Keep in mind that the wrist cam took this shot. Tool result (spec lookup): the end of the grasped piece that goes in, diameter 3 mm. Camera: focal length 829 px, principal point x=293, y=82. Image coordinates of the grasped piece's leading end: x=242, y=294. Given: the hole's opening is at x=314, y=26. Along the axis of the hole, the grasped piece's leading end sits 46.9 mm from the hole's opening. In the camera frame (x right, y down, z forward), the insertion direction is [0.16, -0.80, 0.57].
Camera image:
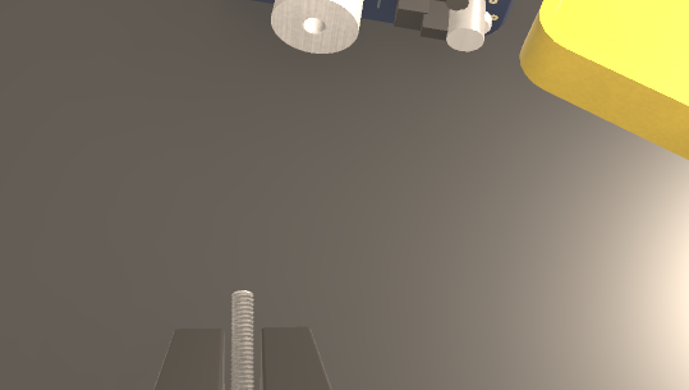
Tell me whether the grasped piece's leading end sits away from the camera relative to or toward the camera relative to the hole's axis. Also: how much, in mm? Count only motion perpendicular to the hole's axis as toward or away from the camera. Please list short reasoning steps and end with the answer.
Leading end at x=242, y=294, hole at x=314, y=26
Gap along the axis ≈ 46.9 mm
Pushed straight in, it lands at x=298, y=25
Its miss has a component of 2.5 px away from the camera
Scale that way ≈ 3.79 px/mm
Offset = 2.5 / 3.79 = 0.7 mm
Answer: Away, 0.7 mm

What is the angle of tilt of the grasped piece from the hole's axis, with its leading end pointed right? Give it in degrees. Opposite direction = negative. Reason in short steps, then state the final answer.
Leading end at x=242, y=294
10 mm back along its center line: x=242, y=370
If it were straight, that would be at x=226, y=369
The difference has a component of 15.6 px right
At about 7.88 px/mm, that's 15.6 / 7.88 = 2.0 mm
Its back end leans asin(2.0 / 10) = 12° that way, so its leading end points left
Answer: -12

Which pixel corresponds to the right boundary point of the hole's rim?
x=325, y=28

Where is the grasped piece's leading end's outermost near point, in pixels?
x=243, y=290

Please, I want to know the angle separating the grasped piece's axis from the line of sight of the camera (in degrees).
70 degrees

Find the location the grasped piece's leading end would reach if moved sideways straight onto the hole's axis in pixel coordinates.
x=261, y=296
